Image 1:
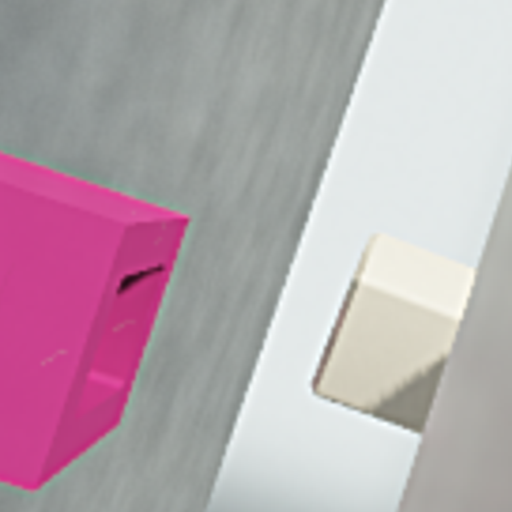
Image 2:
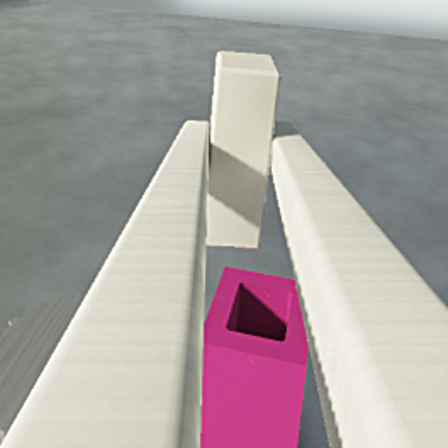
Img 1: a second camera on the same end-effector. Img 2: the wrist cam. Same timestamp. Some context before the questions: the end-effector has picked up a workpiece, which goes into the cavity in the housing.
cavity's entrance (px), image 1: (122,337)
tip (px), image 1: (341,306)
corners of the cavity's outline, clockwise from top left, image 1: (122,276), (165,264), (122,388), (72,422)
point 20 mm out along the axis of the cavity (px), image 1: (308,398)
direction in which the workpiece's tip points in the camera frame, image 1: [-0.92, -0.36, -0.11]
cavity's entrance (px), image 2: (260,309)
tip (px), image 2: (229,228)
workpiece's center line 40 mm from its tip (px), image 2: (245,79)
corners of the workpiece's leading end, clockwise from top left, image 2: (206,210), (251,213), (255,249), (205,245)
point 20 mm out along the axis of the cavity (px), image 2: (265,242)
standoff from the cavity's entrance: 20.0 mm
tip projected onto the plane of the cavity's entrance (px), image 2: (226,294)
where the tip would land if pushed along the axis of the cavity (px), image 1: (160,245)

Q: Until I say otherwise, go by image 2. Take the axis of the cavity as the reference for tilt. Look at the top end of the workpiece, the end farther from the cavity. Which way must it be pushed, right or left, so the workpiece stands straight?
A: Left

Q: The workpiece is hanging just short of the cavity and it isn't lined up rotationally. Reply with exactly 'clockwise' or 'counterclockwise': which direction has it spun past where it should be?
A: counterclockwise

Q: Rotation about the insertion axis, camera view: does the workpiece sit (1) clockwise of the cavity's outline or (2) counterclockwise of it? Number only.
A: 2

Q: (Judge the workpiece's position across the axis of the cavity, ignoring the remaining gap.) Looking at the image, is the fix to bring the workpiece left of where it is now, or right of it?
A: The fix is to bring it right.

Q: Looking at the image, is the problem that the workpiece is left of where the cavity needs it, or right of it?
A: It's left of it.

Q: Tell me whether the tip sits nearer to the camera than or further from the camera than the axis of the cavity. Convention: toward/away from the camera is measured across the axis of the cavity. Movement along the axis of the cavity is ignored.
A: further

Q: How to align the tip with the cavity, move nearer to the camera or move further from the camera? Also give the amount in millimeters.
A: nearer, 4.6 mm

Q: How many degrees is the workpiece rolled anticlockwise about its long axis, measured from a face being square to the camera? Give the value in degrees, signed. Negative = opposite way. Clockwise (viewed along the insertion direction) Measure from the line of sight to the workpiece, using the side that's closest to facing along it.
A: 5
